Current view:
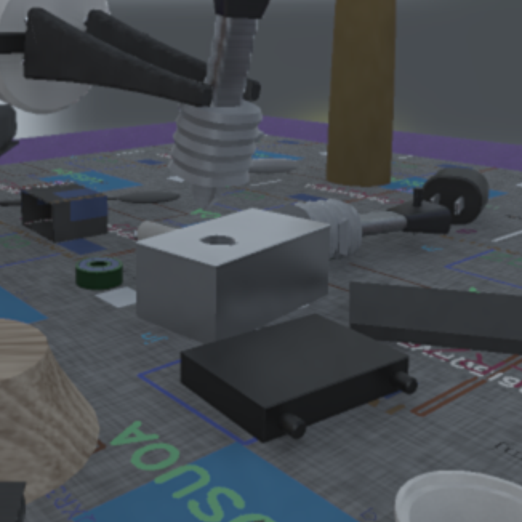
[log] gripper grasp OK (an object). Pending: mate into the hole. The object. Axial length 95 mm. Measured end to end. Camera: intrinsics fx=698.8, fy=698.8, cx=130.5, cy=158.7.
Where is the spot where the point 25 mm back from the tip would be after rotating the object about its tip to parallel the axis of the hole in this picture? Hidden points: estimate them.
(202, 142)
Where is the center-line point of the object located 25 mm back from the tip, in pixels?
(213, 145)
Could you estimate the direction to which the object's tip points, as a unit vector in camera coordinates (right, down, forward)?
[-0.14, 0.93, 0.35]
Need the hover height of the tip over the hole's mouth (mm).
12.1
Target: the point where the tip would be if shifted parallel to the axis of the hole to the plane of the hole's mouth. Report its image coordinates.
(202, 236)
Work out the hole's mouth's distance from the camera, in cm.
27.1 cm
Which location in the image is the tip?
(202, 205)
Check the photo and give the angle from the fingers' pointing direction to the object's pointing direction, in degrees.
93
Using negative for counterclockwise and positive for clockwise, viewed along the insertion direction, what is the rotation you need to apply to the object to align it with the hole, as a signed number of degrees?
-12°
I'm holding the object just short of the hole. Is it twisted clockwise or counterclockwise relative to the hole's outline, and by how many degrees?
Clockwise, 12 degrees.
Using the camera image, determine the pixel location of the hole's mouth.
(217, 239)
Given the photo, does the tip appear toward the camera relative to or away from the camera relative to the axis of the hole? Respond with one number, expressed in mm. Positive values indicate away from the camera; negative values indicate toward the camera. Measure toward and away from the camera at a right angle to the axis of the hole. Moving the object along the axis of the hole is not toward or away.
5.0
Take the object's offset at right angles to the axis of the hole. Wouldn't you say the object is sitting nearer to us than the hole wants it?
No
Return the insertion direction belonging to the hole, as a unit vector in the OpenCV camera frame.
[0.01, 0.98, 0.17]
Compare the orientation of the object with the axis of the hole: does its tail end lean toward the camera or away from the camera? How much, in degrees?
10° toward
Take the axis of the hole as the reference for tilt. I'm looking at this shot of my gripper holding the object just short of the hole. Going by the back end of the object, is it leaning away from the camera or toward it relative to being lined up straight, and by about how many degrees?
Toward the camera, 10°
